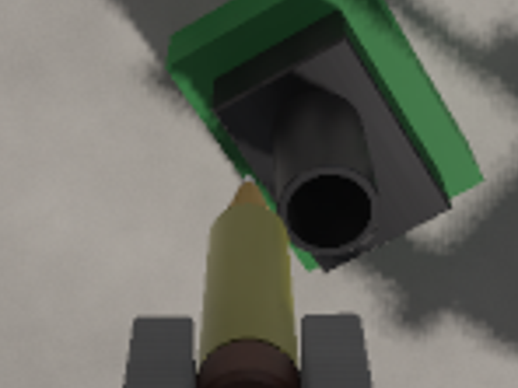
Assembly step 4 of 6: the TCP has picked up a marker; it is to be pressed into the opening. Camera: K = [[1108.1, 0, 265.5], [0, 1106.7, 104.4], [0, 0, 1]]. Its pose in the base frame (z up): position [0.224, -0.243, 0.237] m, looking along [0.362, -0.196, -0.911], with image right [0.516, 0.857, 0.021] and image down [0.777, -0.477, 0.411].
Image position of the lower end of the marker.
(248, 177)

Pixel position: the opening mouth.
(329, 212)

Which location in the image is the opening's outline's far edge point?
(331, 248)

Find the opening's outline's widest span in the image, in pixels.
85 px

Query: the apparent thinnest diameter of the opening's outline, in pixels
74 px

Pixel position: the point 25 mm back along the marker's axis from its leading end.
(248, 223)

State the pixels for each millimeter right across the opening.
4.8

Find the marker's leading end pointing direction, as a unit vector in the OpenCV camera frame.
[-0.01, -0.27, 0.96]

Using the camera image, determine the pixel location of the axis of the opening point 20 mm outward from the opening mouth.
(336, 263)

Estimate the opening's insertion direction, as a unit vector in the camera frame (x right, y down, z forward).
[-0.02, -0.41, 0.91]

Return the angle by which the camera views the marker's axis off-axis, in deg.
20°

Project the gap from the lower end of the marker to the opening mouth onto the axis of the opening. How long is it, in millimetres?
0.3 mm

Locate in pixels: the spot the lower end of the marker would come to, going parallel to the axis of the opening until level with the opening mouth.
(248, 177)

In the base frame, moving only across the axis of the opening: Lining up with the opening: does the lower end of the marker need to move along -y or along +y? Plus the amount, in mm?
+y, 10.1 mm

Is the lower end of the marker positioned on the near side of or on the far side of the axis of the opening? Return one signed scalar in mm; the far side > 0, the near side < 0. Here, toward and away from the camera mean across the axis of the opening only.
-9.8

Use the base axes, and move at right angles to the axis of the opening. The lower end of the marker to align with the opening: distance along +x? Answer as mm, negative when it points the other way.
+15.9

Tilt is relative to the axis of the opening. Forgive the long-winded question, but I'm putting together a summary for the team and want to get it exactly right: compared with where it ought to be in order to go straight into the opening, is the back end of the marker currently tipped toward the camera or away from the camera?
Toward

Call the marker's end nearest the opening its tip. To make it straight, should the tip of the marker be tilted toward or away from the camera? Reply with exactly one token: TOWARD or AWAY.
TOWARD

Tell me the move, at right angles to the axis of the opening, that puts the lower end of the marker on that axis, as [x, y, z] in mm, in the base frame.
[15.9, 10.1, 0.0]

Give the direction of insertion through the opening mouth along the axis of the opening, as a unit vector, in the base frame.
[0.00, 0.00, -1.00]

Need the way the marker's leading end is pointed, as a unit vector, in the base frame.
[0.13, -0.07, -0.99]
